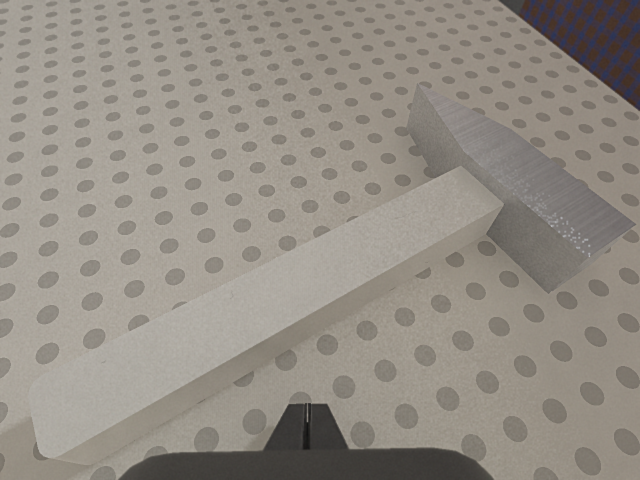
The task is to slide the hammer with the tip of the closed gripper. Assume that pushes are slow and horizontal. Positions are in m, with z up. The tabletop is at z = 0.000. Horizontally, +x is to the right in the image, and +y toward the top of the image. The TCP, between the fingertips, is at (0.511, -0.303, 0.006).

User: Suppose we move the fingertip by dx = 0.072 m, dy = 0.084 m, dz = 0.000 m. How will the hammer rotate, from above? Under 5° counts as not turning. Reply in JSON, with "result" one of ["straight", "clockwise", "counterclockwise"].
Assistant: {"result": "clockwise"}

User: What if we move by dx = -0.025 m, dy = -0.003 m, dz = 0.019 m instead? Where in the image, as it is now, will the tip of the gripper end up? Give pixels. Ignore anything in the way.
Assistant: (224, 413)

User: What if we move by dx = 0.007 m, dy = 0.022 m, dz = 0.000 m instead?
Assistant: (327, 352)
